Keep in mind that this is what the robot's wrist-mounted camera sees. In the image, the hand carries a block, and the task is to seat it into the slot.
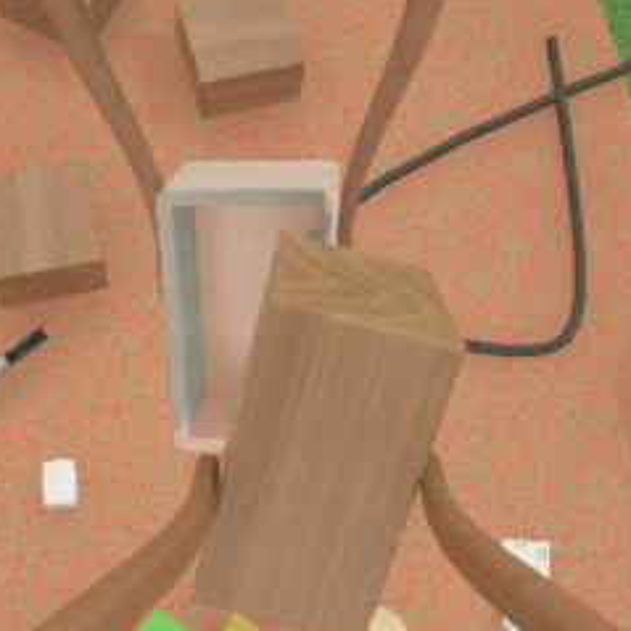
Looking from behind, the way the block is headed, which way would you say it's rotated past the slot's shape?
Clockwise.
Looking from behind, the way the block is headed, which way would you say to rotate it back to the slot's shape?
Counterclockwise.
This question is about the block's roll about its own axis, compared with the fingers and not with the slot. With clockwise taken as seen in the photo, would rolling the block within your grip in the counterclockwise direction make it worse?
No
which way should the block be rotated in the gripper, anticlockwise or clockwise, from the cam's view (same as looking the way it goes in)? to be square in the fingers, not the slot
anticlockwise
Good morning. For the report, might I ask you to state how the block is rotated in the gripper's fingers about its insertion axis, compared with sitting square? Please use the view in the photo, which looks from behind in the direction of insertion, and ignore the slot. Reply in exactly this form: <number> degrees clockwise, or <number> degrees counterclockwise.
16 degrees clockwise
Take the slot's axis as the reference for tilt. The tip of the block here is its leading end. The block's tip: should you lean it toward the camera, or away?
toward
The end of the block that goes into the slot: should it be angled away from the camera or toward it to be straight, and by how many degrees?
Toward the camera, 4°
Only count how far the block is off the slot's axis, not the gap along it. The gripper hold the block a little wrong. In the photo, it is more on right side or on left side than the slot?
Right side
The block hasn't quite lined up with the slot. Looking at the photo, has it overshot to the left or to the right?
It has overshot to the right.
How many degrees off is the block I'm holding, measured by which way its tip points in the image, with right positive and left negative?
-3°
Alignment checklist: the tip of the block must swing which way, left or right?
right
